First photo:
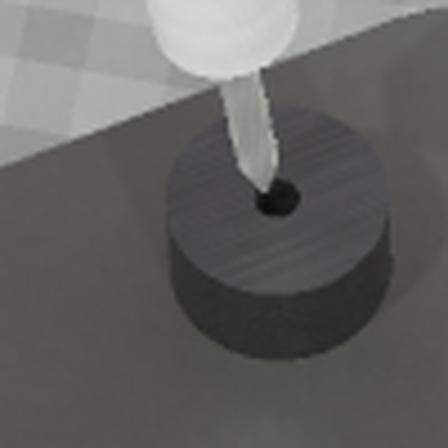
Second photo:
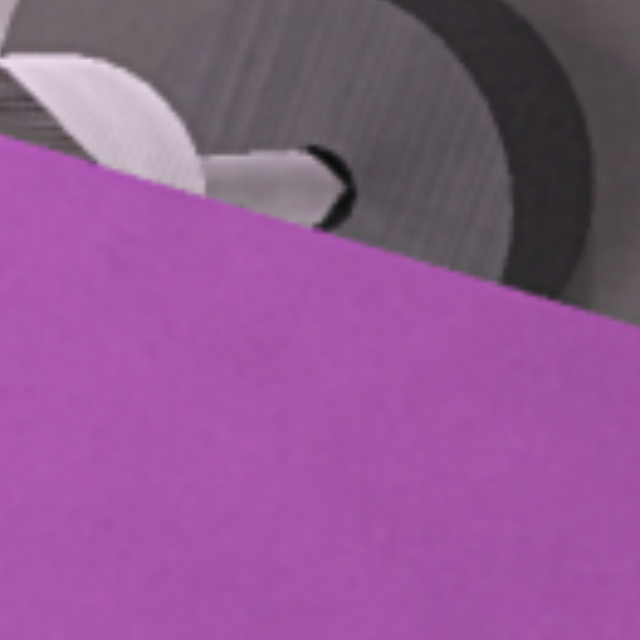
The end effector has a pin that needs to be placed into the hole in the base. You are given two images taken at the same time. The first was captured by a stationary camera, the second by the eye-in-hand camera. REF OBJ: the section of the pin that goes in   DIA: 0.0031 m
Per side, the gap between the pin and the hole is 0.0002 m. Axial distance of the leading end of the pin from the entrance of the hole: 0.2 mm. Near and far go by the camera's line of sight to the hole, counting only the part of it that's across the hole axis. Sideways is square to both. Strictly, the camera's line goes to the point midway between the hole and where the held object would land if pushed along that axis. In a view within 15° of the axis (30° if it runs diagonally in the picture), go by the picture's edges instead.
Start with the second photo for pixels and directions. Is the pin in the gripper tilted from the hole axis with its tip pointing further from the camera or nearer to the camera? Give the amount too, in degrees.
3° further
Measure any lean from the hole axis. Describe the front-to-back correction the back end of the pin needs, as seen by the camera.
Leaning away from the camera
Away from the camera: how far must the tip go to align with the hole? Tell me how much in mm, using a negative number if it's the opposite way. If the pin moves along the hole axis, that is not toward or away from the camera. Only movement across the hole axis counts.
+1.1
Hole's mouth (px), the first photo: (277, 198)
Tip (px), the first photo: (265, 190)
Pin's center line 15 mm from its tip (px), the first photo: (242, 88)
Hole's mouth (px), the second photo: (316, 189)
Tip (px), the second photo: (339, 186)
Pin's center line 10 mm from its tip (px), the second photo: (242, 195)
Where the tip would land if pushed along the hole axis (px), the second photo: (340, 186)
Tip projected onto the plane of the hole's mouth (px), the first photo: (265, 191)
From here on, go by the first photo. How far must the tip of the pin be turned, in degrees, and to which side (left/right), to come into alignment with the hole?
5 degrees, left
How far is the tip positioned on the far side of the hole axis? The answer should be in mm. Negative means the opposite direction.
+0.7
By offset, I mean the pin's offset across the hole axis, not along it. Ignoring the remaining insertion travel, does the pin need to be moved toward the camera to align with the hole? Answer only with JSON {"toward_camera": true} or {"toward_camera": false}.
{"toward_camera": true}
